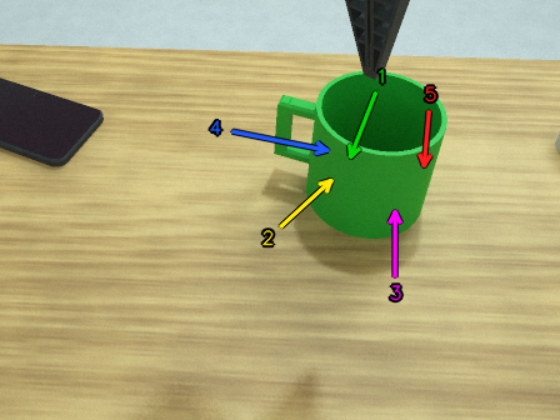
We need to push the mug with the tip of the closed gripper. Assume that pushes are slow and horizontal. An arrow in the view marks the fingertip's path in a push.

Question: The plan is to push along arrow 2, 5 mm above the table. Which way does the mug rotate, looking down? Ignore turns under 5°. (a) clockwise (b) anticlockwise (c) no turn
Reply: a
